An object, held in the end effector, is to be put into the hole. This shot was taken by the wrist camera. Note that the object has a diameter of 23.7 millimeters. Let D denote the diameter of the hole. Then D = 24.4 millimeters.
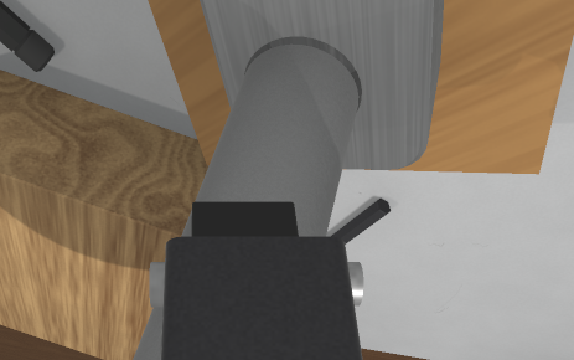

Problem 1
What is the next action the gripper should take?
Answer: It's lined up and straight, so guide it straight in.
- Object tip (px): [299, 97]
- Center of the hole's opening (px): [301, 90]
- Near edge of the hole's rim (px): [317, 40]
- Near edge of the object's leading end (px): [315, 47]
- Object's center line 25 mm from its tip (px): [270, 188]
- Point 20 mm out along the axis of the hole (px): [279, 161]
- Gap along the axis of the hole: 1.9 mm
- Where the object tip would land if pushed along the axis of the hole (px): [301, 90]
